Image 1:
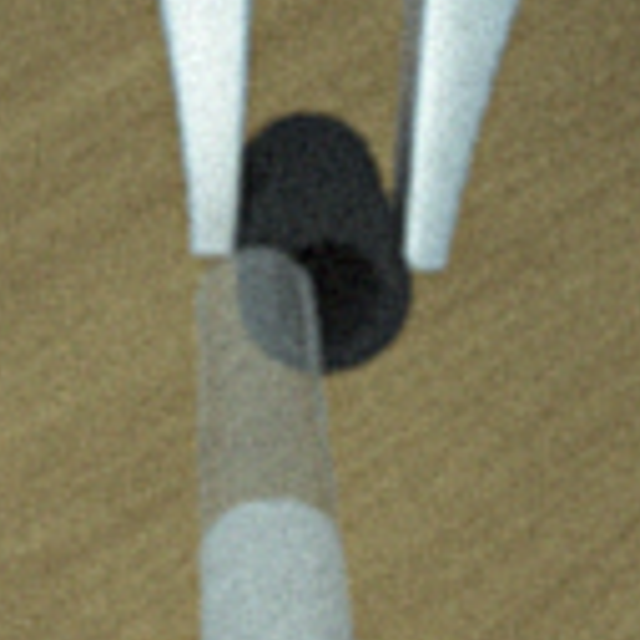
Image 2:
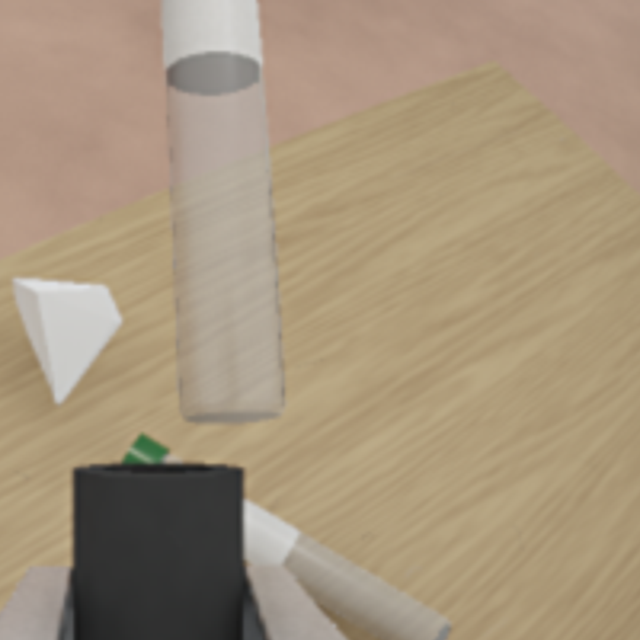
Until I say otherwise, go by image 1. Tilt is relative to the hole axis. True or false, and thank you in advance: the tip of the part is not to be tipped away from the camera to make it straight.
False

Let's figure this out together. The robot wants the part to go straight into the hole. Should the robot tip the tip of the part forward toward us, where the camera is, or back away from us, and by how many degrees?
Back away from us, 10 degrees.

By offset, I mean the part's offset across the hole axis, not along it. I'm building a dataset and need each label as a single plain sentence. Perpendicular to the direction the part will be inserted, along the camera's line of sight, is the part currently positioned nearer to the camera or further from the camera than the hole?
It is positioned nearer to the camera.

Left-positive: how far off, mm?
7.8 mm

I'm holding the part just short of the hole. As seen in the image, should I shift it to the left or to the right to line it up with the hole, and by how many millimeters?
To the right, 7.8 mm
